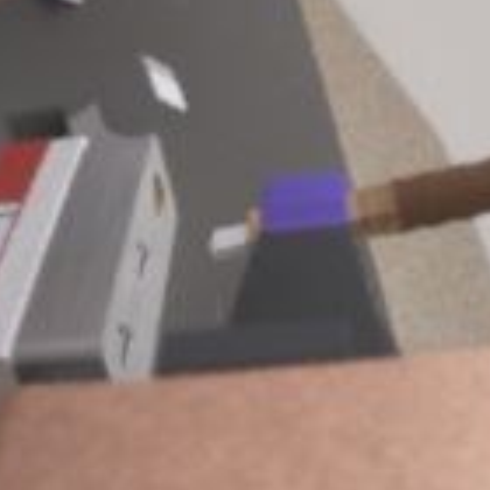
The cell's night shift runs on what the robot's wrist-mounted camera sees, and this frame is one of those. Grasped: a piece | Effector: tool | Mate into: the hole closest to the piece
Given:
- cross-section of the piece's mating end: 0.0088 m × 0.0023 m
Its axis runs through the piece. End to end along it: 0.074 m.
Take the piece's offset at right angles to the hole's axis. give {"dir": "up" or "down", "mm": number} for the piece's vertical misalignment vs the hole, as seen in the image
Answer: {"dir": "up", "mm": 2}
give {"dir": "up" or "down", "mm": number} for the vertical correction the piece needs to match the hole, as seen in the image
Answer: {"dir": "down", "mm": 2}
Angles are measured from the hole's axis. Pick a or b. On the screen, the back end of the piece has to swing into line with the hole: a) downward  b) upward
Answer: a
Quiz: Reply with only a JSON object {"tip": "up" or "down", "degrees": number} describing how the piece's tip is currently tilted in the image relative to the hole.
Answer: {"tip": "down", "degrees": 4.2}
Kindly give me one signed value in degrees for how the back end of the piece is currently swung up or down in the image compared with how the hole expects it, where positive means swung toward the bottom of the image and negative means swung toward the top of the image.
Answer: -4.2°
